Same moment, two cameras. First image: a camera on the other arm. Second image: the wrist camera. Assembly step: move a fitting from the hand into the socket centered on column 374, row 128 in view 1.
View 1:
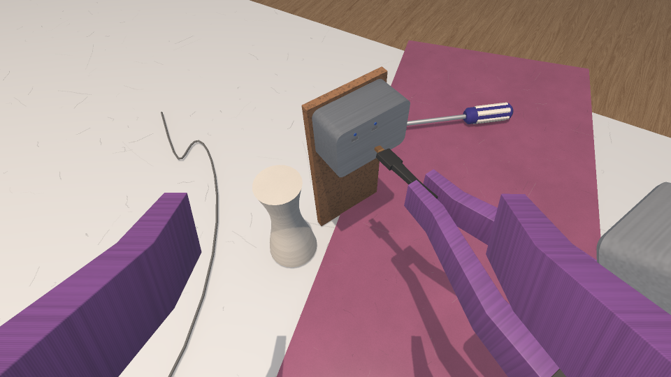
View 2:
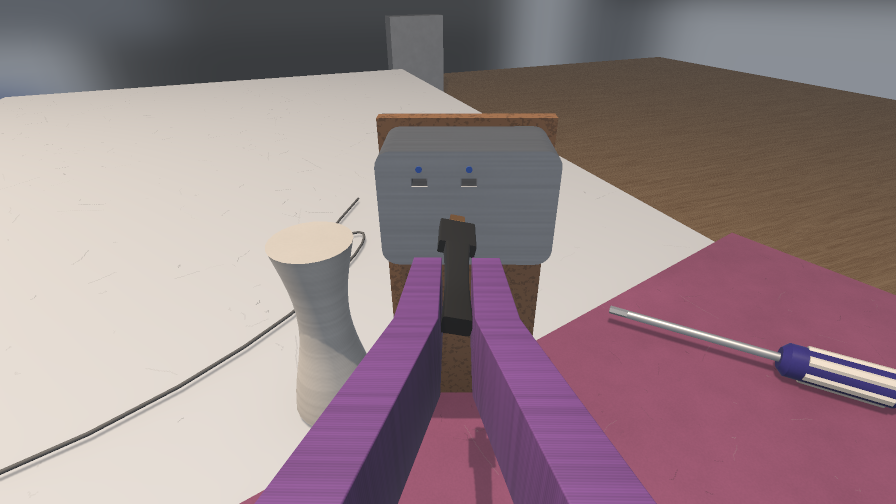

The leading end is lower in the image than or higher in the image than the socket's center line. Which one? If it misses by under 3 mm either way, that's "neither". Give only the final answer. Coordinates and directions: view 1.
lower

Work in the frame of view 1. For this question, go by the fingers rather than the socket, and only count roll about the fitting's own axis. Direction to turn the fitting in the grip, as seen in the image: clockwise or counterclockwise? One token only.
counterclockwise

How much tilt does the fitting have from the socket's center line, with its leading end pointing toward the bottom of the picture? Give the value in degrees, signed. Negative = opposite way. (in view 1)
0

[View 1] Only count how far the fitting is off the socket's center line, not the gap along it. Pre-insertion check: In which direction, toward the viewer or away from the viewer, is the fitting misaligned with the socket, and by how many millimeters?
Away from the viewer, 5.2 mm

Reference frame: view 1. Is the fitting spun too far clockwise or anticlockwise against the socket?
clockwise
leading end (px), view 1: (376, 147)
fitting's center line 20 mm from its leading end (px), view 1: (397, 167)
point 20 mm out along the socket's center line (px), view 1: (396, 147)
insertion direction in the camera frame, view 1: [-0.57, -0.65, 0.50]
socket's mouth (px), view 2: (468, 182)
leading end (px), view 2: (456, 217)
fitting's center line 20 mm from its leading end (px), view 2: (456, 252)
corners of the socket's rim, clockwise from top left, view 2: (461, 178), (476, 178), (476, 186), (461, 186)
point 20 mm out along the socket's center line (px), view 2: (470, 211)
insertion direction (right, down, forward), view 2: [0.02, -0.52, 0.86]
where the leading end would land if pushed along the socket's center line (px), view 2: (456, 207)
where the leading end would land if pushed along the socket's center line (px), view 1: (369, 140)

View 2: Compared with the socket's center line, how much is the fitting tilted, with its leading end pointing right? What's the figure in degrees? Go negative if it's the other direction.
0
